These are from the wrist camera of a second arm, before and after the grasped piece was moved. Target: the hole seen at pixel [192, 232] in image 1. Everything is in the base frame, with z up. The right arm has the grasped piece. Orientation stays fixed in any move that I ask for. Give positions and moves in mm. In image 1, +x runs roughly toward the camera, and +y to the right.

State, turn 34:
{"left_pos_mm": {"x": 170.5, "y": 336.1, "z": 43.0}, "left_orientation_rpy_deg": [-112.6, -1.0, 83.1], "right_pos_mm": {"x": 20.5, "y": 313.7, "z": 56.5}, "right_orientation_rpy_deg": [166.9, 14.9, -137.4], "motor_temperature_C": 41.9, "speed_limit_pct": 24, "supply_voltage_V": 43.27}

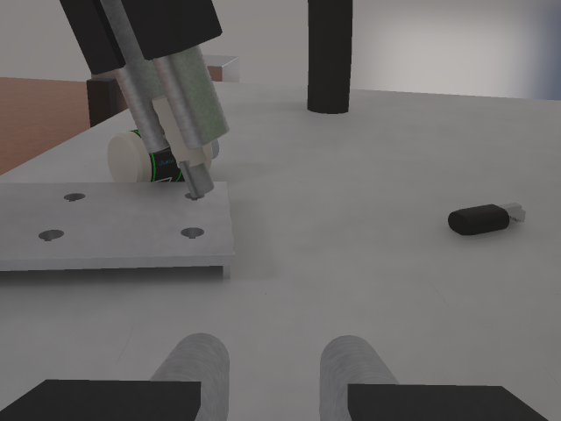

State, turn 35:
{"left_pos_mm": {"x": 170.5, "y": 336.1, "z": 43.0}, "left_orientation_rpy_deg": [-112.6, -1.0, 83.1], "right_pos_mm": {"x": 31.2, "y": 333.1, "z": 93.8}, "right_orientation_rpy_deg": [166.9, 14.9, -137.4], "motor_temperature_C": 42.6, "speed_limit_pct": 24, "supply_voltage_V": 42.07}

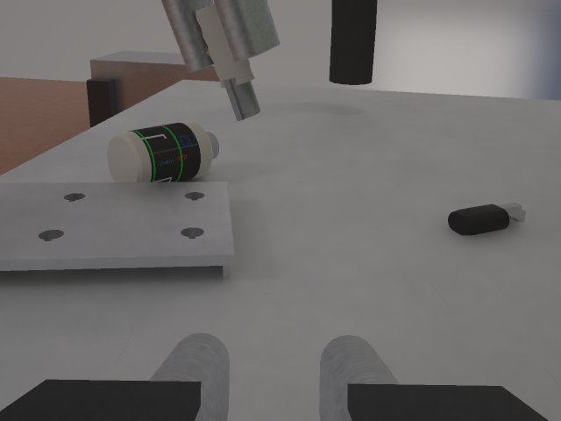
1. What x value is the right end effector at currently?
31.2 mm
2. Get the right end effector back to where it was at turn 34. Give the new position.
{"x": 20.5, "y": 313.7, "z": 56.5}
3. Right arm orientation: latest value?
[166.9, 14.9, -137.4]
